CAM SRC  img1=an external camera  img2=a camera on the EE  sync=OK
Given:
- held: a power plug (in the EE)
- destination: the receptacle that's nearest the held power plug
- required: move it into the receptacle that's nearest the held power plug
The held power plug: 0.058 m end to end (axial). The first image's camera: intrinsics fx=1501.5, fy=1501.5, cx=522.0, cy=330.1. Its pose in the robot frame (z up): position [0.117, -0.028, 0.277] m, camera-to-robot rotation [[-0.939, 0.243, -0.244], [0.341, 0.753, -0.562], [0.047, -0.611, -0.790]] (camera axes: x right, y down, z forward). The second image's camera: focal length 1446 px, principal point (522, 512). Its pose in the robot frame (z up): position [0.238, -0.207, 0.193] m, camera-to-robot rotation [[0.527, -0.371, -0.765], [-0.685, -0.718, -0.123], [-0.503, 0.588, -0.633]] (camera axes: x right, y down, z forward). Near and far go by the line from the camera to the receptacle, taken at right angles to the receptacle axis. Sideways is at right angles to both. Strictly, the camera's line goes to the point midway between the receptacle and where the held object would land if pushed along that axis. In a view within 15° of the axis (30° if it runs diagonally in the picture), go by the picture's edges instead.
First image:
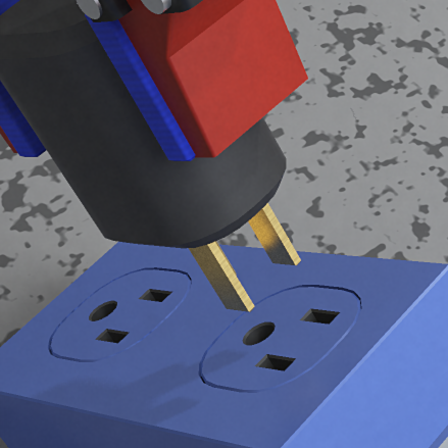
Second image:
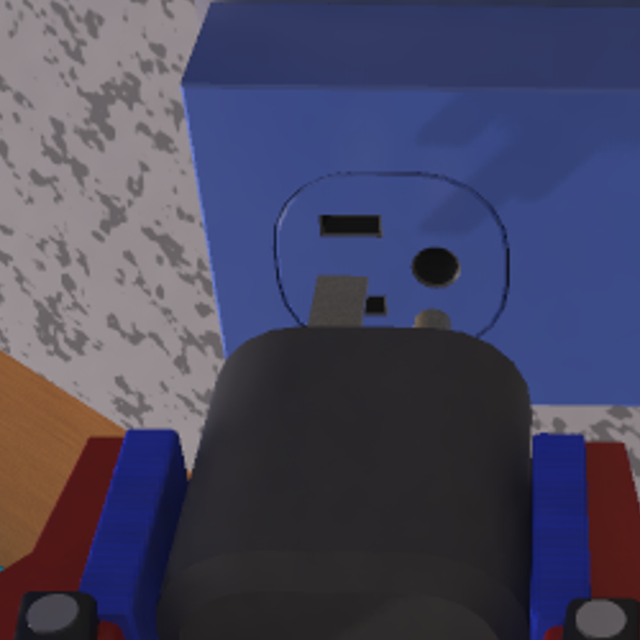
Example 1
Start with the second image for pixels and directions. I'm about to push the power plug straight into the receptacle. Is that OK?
Yes. It's lined up and straight, so guide it straight in.
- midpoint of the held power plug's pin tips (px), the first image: (246, 283)
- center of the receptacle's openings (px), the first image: (279, 336)
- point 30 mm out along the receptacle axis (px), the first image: (197, 203)
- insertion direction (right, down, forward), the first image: [0.38, 0.76, 0.53]
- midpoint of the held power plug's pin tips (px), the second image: (387, 321)
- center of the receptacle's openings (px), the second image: (392, 267)
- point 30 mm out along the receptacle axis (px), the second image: (374, 408)
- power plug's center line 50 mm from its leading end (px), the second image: (349, 607)
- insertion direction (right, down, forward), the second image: [0.01, -0.68, 0.73]
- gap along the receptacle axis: 12.3 mm
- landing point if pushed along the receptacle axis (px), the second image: (394, 267)
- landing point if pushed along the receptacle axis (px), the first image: (278, 336)
